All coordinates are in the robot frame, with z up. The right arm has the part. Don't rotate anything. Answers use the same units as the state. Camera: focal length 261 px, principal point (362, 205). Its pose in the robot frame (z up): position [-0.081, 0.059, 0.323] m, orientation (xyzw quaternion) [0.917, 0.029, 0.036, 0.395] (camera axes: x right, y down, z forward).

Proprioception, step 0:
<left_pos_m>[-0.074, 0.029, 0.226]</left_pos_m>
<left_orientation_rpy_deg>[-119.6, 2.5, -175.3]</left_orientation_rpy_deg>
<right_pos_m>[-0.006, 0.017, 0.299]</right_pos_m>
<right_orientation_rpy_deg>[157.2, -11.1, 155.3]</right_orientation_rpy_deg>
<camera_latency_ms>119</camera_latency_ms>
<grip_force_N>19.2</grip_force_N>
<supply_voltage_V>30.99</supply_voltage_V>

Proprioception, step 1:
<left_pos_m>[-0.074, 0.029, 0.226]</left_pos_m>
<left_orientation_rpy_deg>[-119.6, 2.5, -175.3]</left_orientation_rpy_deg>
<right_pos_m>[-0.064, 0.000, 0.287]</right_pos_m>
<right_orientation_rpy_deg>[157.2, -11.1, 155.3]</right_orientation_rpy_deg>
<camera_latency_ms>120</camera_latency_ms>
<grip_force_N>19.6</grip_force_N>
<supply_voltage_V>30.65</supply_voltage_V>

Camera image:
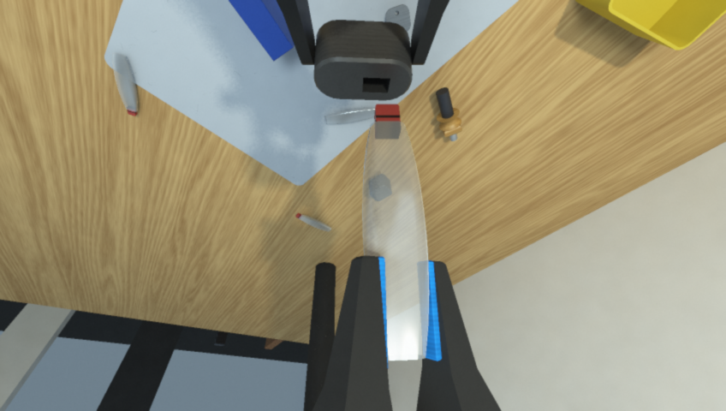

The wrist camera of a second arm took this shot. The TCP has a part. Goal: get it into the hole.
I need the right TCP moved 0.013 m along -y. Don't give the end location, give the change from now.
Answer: [0.000, -0.013, 0.000]
